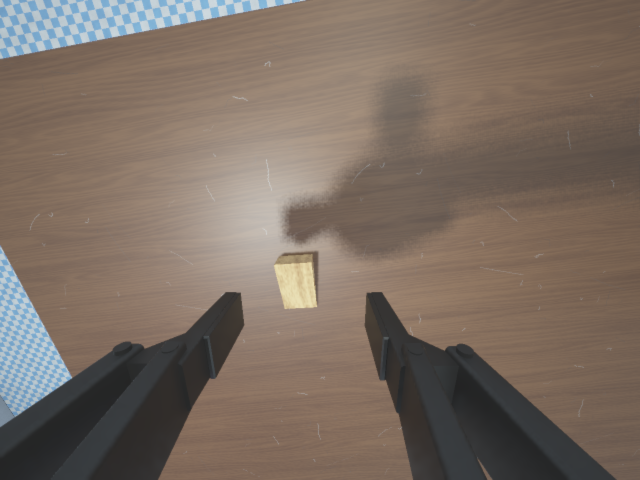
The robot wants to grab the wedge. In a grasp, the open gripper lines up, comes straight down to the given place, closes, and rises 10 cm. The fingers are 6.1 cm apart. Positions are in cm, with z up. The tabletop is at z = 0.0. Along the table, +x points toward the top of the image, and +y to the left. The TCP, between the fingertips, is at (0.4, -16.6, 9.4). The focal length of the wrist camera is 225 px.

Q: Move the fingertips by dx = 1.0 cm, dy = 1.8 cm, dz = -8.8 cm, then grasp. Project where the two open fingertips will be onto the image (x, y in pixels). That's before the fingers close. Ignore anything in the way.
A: (256, 241) and (326, 241)

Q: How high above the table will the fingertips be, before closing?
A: 0.5 cm

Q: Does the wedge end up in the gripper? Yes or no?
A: No
